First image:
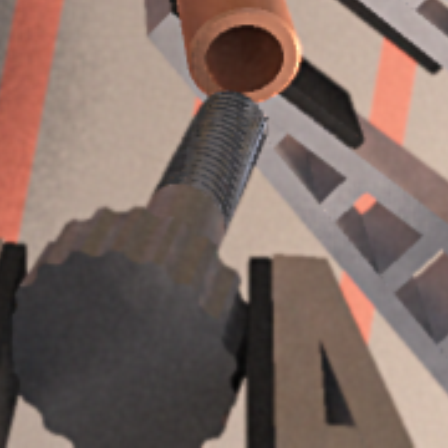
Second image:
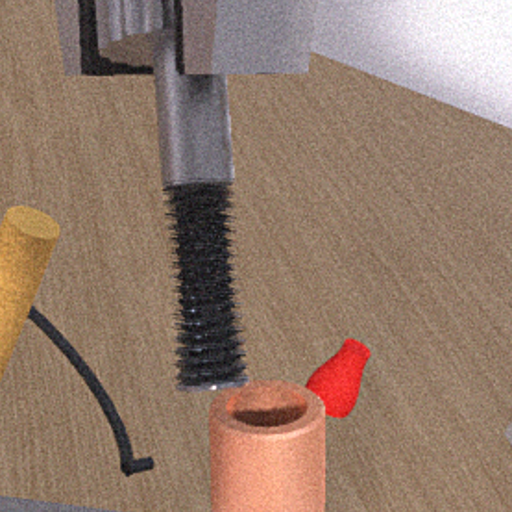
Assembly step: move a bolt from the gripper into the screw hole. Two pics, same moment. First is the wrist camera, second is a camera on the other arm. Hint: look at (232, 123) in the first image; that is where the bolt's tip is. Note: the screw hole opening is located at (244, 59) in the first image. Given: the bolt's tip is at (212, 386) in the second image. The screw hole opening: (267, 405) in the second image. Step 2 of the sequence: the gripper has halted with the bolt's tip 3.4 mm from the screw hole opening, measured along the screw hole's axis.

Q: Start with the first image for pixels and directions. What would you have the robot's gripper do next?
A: Swing the bolt's rear end 17 deg right and 13 deg away from the camera, pivoting on its leading end. Shift the bolt 2.8 mm right and 5.3 mm toward the camera. Then guide it straight in.
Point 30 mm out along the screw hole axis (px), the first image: (290, 248)
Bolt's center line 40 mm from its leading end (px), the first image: (127, 342)
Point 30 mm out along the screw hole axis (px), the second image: (264, 131)
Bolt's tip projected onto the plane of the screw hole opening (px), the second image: (213, 416)
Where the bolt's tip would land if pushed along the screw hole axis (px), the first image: (228, 104)
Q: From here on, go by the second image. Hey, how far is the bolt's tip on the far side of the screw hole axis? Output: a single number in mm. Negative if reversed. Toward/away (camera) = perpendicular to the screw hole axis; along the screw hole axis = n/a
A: -1.9
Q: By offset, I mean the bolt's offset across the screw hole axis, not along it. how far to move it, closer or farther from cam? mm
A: farther, 1.9 mm
